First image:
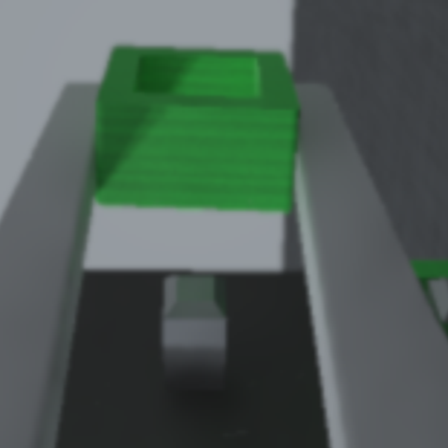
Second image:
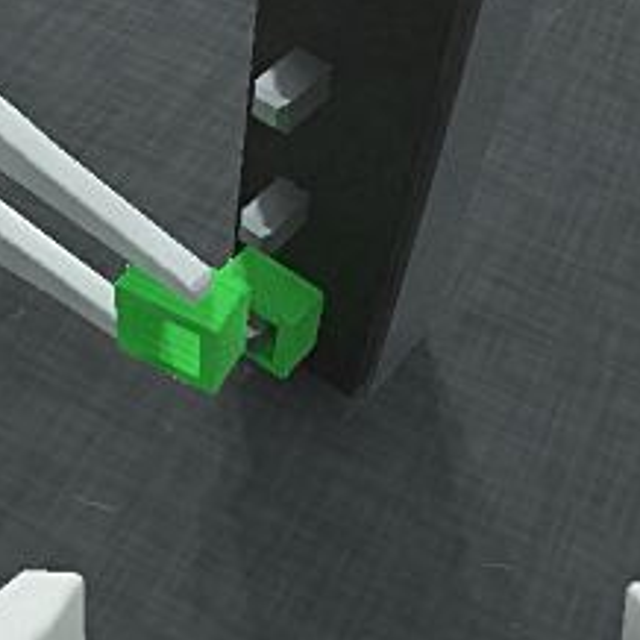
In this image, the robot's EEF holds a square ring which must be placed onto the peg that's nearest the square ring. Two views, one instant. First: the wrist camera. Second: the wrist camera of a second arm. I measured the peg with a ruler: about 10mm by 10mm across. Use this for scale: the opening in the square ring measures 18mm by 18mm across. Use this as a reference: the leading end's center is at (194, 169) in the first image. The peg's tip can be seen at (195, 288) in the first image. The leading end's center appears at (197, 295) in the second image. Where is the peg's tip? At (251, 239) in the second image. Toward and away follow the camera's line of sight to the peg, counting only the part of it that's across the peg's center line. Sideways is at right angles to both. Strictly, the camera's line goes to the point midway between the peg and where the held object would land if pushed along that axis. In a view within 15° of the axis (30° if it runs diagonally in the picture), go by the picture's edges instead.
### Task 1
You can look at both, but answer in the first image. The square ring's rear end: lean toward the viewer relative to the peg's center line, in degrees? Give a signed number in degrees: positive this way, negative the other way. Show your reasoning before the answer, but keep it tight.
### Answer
If it were straight, the square ring would be seen about 56° from end-on
It's seen about 66° from end-on
Its rear end leans 66 - 56 = 10° away from the viewer, so its leading end points toward the viewer
Answer: -10

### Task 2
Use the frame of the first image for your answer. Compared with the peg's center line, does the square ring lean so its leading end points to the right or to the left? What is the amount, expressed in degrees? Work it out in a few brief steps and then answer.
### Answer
Leading end at (194, 169)
10 mm back along its center line: (196, 107)
If it were straight, that would be at (194, 113)
The difference has a component of 1.9 px to the right
At about 6.81 px/mm, that's 1.9 / 6.81 = 0.3 mm
Its rear end leans asin(0.3 / 10) = 2° that way, so its leading end points to the left
Answer: Left, 2°

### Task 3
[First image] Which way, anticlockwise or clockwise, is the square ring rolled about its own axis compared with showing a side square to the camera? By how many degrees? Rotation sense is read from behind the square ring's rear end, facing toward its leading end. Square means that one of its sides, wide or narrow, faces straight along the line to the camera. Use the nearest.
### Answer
Anticlockwise, 1°
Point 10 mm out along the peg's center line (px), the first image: (195, 239)
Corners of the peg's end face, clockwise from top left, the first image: (177, 276), (213, 276), (213, 301), (176, 300)
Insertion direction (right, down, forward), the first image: [0.00, 0.86, 0.50]
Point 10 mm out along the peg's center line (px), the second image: (226, 262)
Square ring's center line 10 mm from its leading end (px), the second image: (176, 325)
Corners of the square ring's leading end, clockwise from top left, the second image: (147, 237), (251, 285), (244, 350), (149, 304)
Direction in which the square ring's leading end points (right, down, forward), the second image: [0.48, -0.73, 0.48]
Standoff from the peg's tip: 22.4 mm
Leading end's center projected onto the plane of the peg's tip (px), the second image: (254, 240)
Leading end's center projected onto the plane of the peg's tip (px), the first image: (193, 283)
